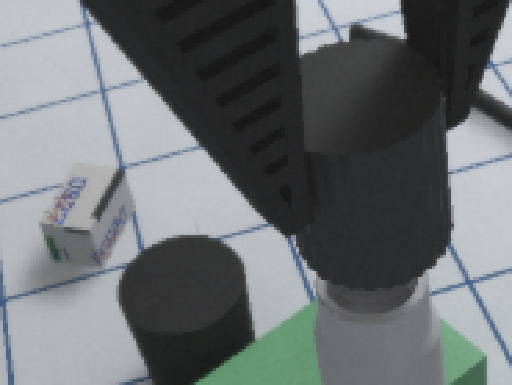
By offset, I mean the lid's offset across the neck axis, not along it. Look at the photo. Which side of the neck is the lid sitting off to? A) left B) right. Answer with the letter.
B
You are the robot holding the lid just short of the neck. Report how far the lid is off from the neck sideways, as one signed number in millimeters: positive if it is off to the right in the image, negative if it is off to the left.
+1.3 mm
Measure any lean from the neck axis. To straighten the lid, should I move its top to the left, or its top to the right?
Top to the right
